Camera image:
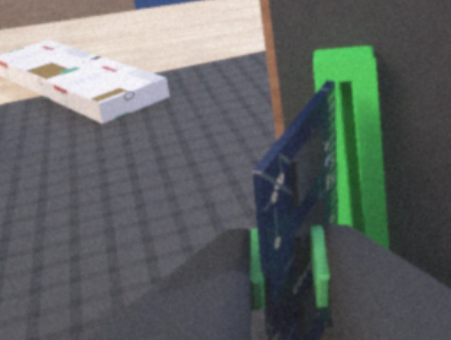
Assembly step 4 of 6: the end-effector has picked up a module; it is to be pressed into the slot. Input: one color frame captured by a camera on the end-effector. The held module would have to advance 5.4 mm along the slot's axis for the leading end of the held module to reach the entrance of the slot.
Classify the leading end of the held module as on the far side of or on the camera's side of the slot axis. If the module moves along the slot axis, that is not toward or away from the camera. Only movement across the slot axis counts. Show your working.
Leading end at x=334, y=195, slot at x=356, y=198
Gap along the axis ≈ 5.4 mm
Pushed straight in, it lands at x=334, y=181
Its miss has a component of 17.7 px towards the camera
Scale that way ≈ 4.42 px/mm
Offset = 17.7 / 4.42 = 4.0 mm
Final answer: camera's side
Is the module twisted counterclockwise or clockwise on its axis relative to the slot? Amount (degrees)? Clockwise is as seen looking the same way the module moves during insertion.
clockwise, 5°
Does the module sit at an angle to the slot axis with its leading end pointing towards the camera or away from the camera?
towards
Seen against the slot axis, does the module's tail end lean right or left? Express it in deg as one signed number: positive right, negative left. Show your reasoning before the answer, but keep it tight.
Leading end at x=334, y=195
30 mm back along its center line: x=269, y=303
If it were straight, that would be at x=336, y=299
The difference has a component of 68.0 px left
At about 6.57 px/mm, that's 68.0 / 6.57 = 10.4 mm
Its tail end leans asin(10.4 / 30) = 20° that way, so its leading end points right
Final answer: -20
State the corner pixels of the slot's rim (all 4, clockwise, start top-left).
x=340, y=83, x=351, y=82, x=370, y=301, x=359, y=301
